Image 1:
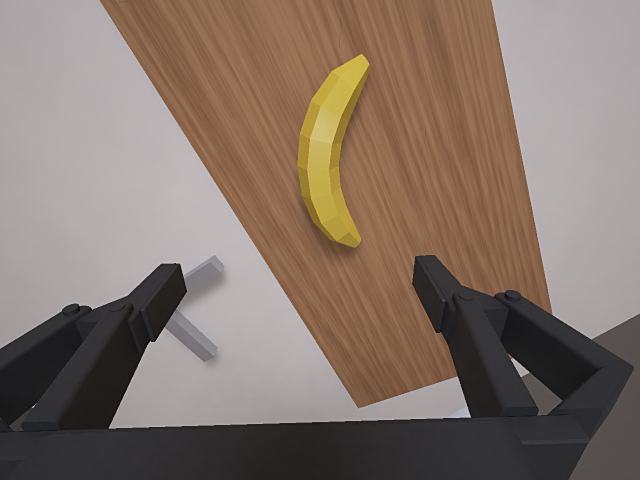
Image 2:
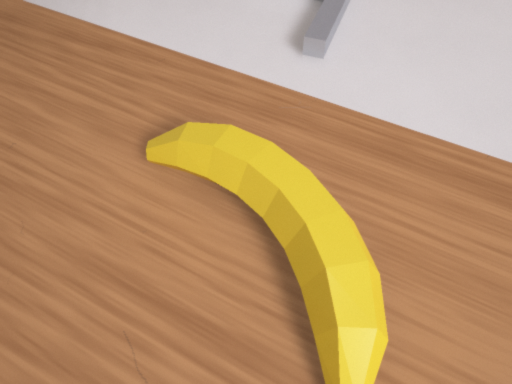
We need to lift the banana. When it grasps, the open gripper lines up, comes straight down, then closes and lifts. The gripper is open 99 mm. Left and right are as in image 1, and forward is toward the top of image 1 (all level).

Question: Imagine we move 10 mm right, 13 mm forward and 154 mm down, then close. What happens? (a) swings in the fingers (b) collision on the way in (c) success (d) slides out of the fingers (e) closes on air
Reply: c
